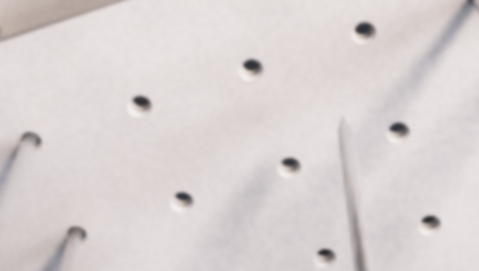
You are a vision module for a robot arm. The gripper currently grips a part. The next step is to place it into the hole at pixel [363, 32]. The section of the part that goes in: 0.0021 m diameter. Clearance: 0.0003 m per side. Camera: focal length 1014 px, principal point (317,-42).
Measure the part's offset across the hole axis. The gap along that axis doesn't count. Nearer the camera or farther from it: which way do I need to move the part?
Nearer the camera.

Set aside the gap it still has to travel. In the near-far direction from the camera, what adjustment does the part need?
Move it nearer the camera.

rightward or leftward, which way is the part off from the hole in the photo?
leftward

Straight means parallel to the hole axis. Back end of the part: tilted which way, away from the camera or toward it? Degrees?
Away from the camera, 10°

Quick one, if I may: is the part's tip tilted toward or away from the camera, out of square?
Toward
